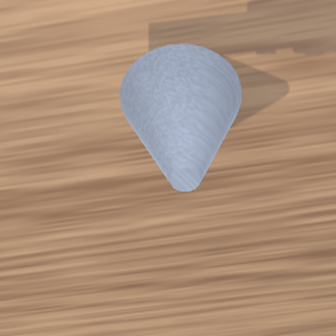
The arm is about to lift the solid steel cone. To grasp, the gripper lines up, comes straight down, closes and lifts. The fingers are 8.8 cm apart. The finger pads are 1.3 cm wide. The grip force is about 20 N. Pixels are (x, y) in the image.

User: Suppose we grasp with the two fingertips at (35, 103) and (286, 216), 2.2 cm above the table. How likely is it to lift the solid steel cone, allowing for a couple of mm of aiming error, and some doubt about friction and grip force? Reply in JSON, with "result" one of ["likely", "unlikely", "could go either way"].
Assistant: {"result": "could go either way"}
